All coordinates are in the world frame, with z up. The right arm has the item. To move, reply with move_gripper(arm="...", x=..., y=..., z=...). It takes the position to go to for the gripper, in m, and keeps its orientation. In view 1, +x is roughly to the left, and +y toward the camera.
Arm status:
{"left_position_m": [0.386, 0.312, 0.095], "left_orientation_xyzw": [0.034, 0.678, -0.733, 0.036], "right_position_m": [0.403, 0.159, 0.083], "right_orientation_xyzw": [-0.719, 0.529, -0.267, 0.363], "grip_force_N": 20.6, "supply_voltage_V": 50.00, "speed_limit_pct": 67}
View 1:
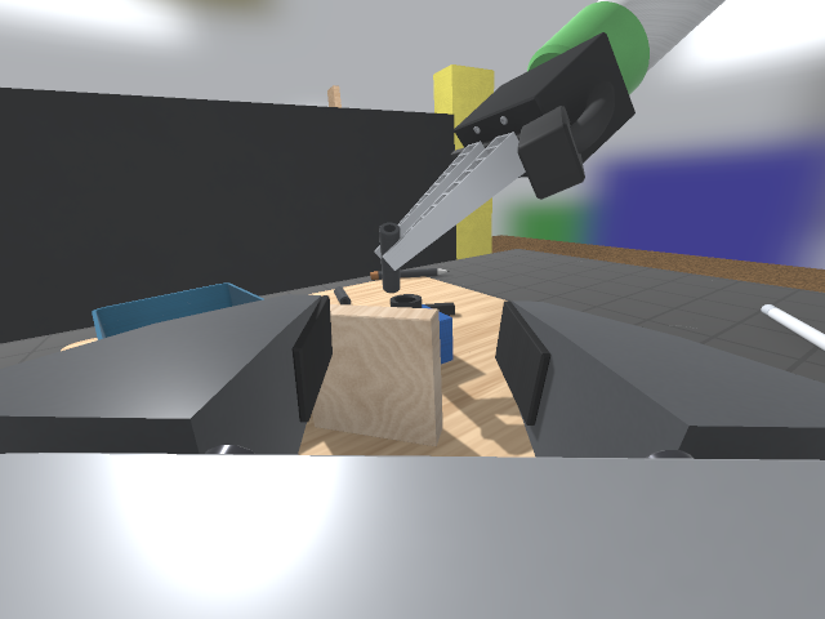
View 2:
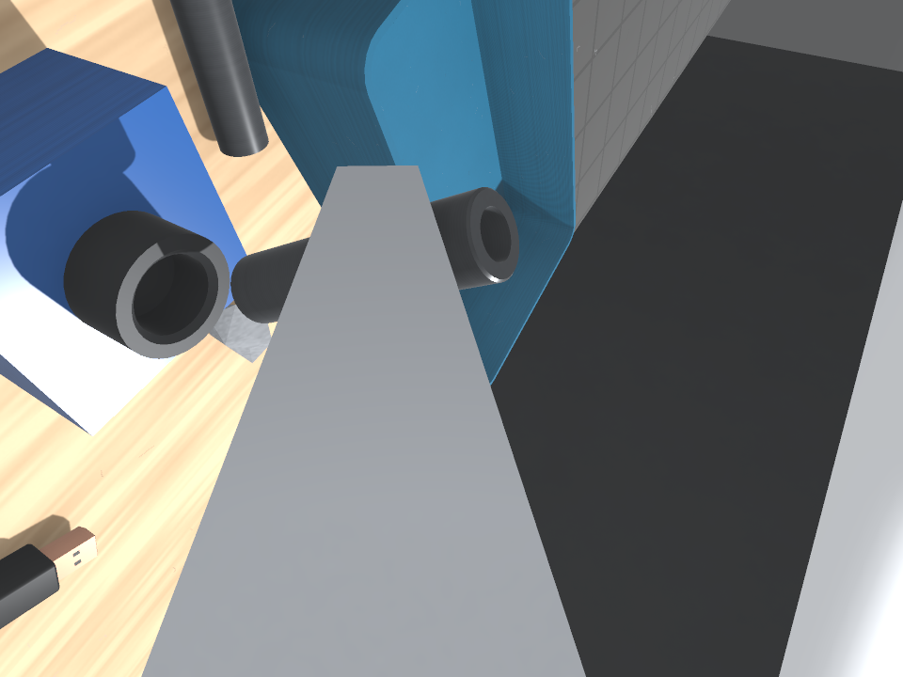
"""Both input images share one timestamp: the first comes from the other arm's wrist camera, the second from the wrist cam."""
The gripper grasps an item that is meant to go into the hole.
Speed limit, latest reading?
67%
